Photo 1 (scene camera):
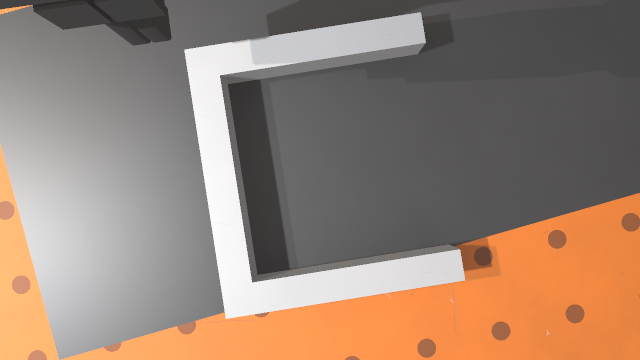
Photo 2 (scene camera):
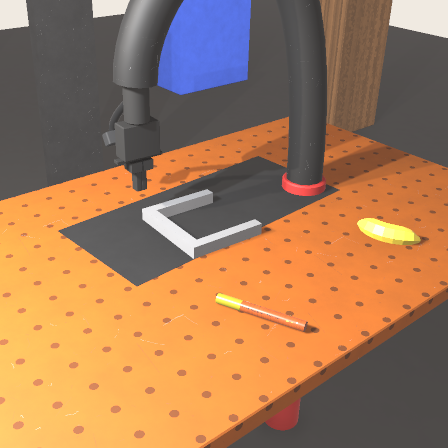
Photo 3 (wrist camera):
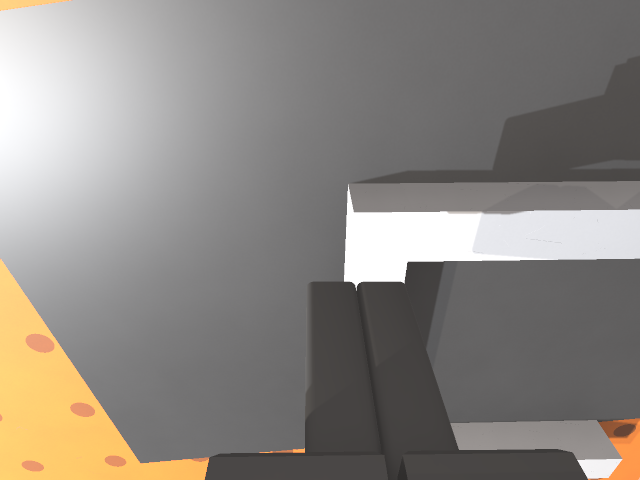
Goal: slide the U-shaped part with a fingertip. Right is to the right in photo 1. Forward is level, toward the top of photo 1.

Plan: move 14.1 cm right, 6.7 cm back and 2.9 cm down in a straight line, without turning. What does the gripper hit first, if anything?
Nothing
